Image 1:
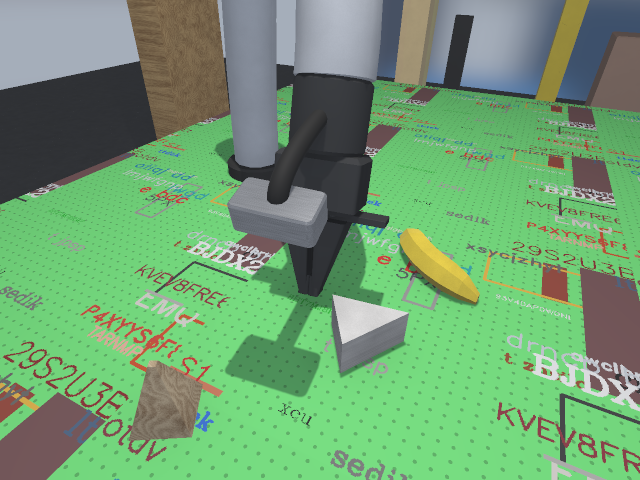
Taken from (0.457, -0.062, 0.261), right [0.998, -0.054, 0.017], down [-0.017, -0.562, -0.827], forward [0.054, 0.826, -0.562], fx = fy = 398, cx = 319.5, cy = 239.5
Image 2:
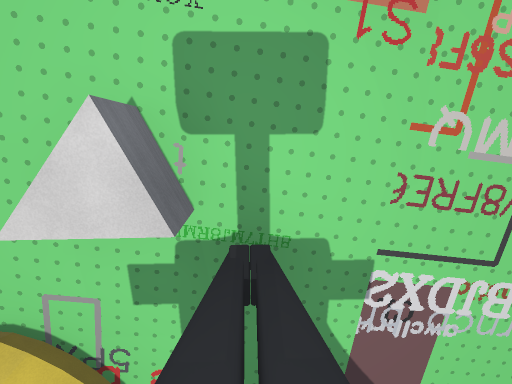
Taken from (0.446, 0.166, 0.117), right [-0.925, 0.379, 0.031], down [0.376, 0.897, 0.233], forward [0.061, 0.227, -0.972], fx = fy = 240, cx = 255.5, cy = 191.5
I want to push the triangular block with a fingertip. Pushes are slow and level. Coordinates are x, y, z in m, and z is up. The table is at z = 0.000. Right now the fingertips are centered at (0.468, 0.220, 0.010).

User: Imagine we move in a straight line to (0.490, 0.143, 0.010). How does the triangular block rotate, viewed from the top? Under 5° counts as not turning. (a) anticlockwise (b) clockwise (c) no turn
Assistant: a
